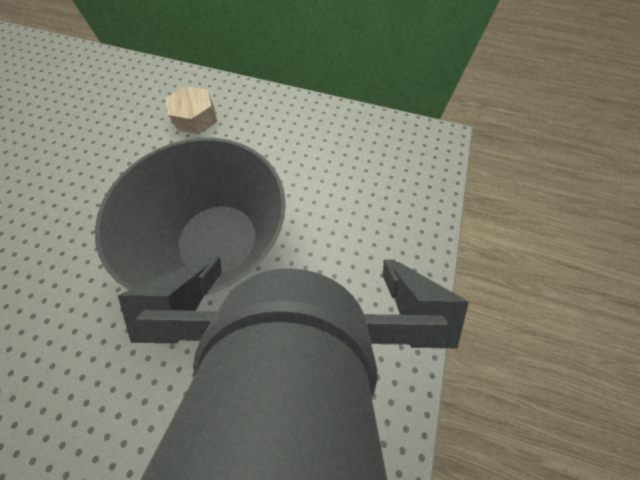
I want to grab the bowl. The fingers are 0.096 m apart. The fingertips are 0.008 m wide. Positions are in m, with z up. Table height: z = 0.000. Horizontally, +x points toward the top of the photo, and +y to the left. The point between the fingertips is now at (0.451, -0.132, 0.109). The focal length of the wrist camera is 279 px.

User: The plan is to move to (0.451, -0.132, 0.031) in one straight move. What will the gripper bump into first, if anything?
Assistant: The bowl

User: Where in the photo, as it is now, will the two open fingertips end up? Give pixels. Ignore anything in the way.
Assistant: (250, 294) and (363, 296)

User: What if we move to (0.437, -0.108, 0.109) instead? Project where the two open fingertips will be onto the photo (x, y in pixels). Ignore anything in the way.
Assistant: (175, 288) and (343, 291)

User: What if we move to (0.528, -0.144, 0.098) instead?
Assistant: (256, 171) and (385, 174)
